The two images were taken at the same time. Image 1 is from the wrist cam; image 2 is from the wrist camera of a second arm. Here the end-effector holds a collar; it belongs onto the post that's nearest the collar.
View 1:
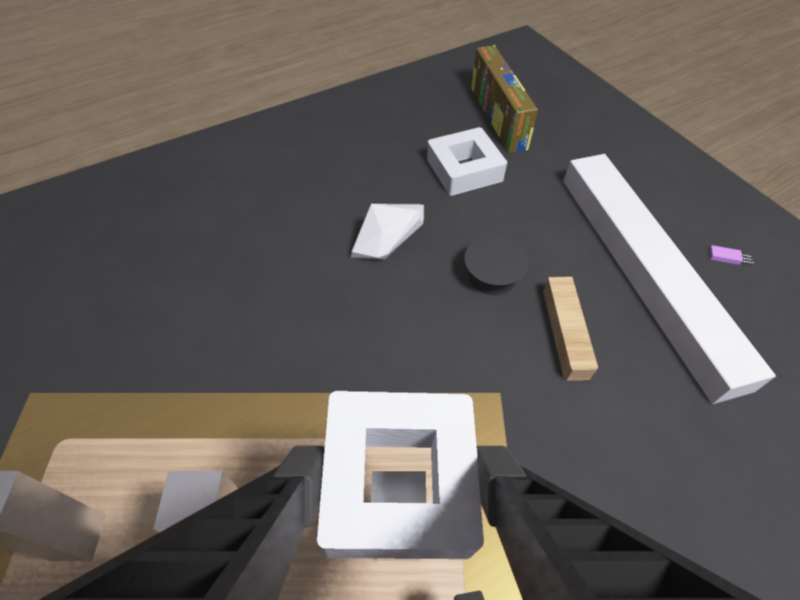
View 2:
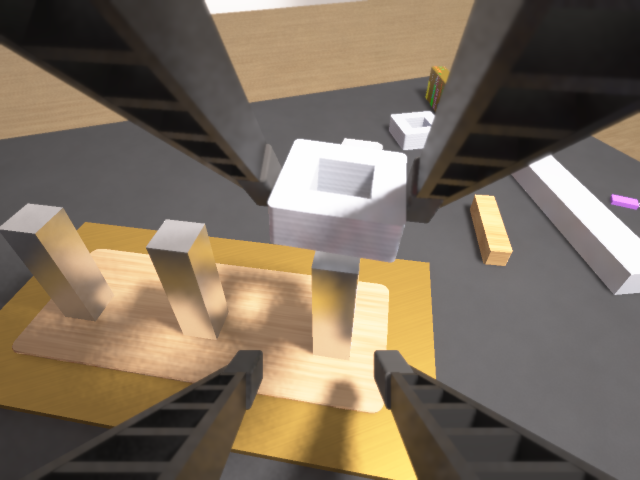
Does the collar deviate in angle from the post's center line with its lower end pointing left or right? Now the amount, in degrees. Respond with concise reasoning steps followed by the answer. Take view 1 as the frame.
Lower end at (398, 480)
10 mm back along its center line: (400, 470)
If it were straight, that would be at (398, 470)
The difference has a component of 2.1 px right
At about 3.53 px/mm, that's 2.1 / 3.53 = 0.6 mm
Its rear end leans asin(0.6 / 10) = 3° that way, so its lower end points left
Answer: 3° left
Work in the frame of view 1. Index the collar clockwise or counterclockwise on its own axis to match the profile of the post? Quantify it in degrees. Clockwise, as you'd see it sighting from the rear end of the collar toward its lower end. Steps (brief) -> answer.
Across its lower end, its midline runs from (327, 479) to (467, 482)
Matched to the post, that would run from (327, 479) to (467, 482)
So it's rolled about 0°
Answer: 0°
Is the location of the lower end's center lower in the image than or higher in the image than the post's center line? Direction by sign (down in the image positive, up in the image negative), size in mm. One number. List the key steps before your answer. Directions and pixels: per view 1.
Lower end at (398, 480), post at (398, 499)
Gap along the axis ≈ 21.1 mm
Pushed straight on, it lands at (398, 498)
Its miss has a component of 0.3 px up in the image
Scale that way ≈ 3.13 px/mm
Offset = 0.3 / 3.13 = 0.1 mm
Answer: -0.1
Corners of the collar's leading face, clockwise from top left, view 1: (332, 412), (463, 415), (473, 559), (321, 558)
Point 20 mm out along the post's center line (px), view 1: (398, 482)
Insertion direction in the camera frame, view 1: [0.00, 0.57, 0.82]
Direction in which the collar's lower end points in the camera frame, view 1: [-0.06, 0.57, 0.82]
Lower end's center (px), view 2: (339, 213)
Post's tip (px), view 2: (337, 254)
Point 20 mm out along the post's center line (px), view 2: (339, 216)
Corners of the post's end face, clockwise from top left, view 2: (319, 236), (362, 241), (358, 273), (311, 268)
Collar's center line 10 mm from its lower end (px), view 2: (341, 191)
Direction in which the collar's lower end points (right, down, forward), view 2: [-0.06, 0.72, 0.69]
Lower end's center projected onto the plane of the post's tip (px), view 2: (337, 254)
